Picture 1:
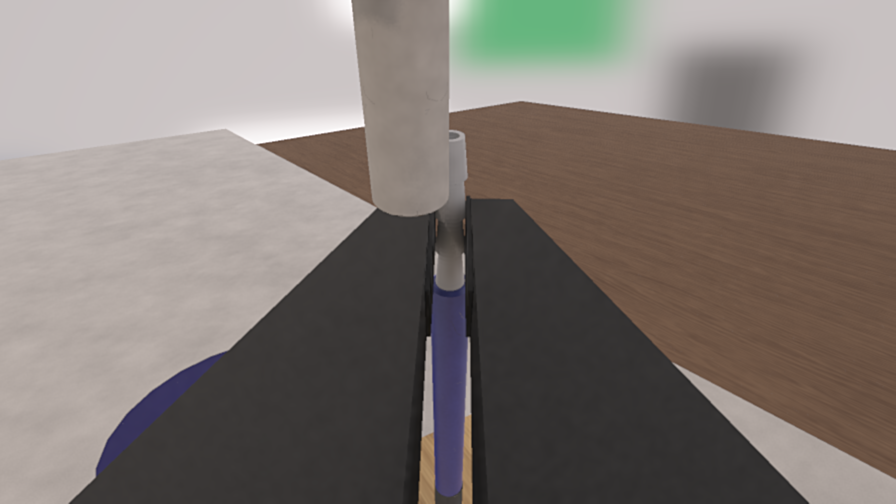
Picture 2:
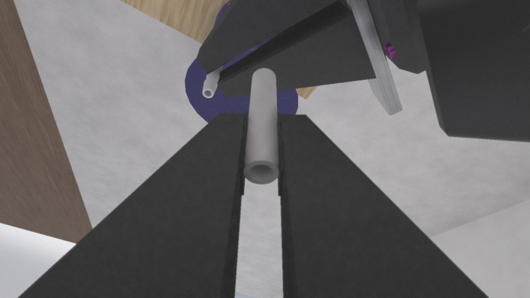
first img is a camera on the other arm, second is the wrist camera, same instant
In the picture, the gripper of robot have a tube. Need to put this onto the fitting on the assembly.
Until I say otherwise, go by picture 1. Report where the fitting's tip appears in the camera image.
(450, 135)

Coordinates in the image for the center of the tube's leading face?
(410, 197)

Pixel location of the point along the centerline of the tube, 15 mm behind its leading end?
(403, 51)

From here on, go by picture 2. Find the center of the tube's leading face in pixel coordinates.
(264, 78)

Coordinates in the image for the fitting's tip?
(207, 93)

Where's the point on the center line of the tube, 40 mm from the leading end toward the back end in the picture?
(261, 162)

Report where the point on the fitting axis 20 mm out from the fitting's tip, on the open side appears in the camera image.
(197, 127)

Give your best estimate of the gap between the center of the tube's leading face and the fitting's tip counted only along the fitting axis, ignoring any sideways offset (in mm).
2 mm

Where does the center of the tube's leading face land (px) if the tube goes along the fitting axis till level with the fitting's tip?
(264, 75)

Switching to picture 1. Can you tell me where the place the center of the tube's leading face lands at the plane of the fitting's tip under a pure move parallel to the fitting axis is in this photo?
(411, 215)

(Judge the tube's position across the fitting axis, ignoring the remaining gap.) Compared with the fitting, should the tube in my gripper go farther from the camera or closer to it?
It should go farther from the camera.

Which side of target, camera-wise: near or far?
Near.

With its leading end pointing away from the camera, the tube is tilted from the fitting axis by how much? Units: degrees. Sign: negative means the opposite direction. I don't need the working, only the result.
0

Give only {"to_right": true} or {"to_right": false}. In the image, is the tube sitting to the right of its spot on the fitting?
{"to_right": false}

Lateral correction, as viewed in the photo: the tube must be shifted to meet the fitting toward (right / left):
Right
